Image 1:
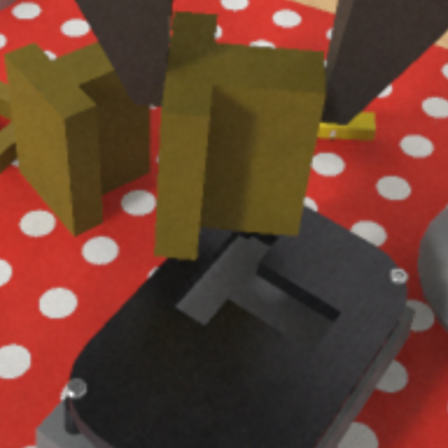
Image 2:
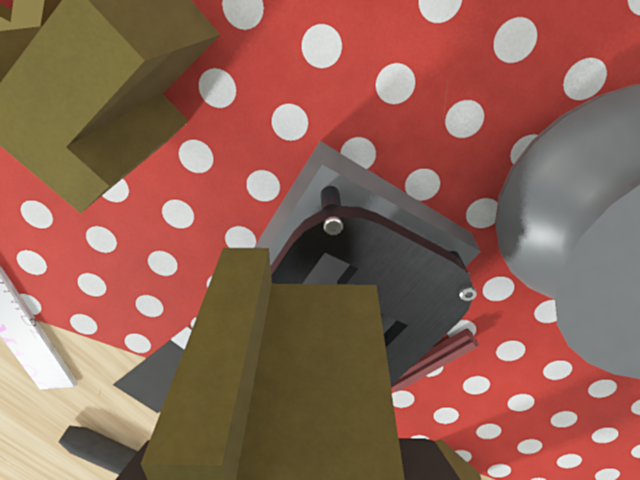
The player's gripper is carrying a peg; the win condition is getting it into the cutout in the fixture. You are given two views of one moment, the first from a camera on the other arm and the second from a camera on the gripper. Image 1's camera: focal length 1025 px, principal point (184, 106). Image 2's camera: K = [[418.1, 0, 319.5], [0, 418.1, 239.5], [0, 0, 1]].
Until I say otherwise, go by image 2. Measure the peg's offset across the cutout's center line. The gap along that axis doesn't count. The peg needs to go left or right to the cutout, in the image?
Right
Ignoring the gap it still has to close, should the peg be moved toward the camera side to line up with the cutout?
No
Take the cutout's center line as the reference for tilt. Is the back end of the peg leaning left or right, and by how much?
Left, 3°
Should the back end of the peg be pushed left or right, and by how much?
Right, 3°
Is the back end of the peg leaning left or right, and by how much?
Left, 3°
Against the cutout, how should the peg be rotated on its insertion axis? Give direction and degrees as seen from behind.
Clockwise 31°
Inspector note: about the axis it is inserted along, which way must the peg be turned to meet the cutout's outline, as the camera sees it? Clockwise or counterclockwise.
clockwise
